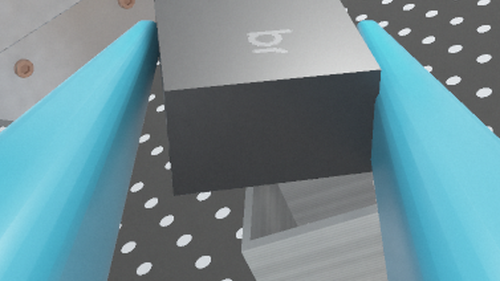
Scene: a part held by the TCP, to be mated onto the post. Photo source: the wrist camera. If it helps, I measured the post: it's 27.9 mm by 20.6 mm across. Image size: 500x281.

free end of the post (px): (310, 167)
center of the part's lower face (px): (255, 113)
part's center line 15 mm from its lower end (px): (253, 23)
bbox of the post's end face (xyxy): [241, 98, 387, 251]
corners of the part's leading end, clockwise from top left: (159, 65), (316, 51), (373, 173), (173, 197)
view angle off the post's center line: 56°
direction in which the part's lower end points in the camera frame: [0.00, 0.87, 0.49]
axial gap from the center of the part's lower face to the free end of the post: 10 mm
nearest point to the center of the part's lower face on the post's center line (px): (286, 115)
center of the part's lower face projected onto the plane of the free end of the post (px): (279, 165)

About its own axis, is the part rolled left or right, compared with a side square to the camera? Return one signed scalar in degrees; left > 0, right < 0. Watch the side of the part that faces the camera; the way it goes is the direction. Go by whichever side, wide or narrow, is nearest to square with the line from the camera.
-8

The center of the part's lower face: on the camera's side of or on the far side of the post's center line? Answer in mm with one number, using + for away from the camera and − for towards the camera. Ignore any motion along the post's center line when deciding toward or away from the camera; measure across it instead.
4

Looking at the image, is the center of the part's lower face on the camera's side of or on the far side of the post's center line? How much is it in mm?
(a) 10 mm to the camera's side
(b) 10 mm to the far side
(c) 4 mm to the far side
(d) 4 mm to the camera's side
c

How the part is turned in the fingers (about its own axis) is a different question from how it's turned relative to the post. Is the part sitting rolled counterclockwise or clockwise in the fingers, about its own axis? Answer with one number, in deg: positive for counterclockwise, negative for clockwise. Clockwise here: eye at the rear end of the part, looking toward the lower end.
11

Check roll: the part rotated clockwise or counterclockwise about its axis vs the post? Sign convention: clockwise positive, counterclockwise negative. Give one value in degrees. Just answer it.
-11

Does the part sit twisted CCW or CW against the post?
It sits twisted 11° CCW.

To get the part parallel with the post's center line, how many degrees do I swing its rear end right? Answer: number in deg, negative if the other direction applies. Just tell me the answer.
-20

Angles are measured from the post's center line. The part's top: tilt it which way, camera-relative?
Away from the camera.

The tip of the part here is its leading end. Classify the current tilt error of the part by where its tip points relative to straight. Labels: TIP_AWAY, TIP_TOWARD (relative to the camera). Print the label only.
TIP_AWAY
